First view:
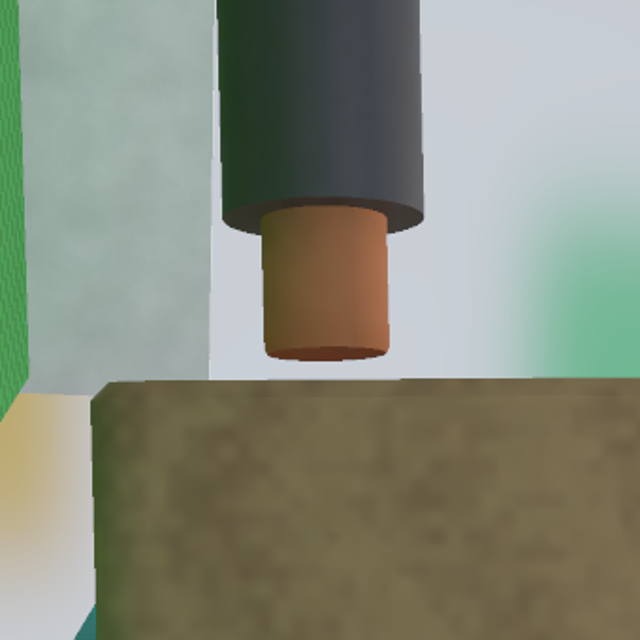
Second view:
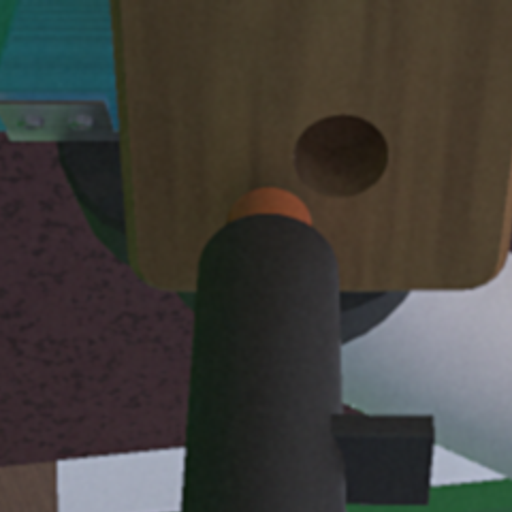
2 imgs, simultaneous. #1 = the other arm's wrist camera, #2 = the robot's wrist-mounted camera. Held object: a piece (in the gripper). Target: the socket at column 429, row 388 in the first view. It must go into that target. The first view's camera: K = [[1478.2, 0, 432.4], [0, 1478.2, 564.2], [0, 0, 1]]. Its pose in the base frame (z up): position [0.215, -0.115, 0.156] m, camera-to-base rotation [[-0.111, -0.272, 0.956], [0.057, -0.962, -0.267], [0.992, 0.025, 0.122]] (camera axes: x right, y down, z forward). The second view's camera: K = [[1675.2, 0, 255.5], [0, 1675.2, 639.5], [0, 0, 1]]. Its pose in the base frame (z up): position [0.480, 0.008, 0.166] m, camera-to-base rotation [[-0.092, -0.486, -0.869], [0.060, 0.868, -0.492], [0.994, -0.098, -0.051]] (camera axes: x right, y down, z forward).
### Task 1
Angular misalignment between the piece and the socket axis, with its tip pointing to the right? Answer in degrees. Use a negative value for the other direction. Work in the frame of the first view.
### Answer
+1
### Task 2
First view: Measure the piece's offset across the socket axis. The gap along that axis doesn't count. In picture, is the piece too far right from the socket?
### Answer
No
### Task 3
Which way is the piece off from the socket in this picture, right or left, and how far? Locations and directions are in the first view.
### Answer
Left, 8.4 mm
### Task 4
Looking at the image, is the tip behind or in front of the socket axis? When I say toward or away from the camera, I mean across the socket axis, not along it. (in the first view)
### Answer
In front
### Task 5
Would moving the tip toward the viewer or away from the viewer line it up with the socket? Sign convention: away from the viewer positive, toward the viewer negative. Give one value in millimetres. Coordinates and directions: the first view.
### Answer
+7.2
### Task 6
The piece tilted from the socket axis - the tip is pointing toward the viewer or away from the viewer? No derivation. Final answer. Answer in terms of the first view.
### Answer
Toward
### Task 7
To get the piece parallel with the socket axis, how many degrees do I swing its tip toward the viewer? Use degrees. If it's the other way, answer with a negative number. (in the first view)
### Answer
-4
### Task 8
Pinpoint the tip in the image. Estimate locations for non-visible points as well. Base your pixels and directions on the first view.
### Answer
(327, 354)
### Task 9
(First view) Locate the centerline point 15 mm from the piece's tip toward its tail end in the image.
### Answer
(322, 165)
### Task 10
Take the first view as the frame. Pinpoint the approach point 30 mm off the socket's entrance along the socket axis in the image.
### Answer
(426, 26)
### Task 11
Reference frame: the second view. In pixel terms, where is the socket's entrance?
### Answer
(340, 157)
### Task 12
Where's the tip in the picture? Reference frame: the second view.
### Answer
(268, 223)
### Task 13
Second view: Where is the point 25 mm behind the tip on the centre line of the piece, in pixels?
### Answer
(266, 350)
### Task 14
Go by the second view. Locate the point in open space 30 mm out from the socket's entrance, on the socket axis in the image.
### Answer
(349, 322)
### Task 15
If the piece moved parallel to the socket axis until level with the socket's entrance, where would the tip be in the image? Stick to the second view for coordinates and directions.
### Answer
(268, 210)
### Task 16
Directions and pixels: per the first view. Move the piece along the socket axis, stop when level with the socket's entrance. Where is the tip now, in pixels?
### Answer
(327, 385)
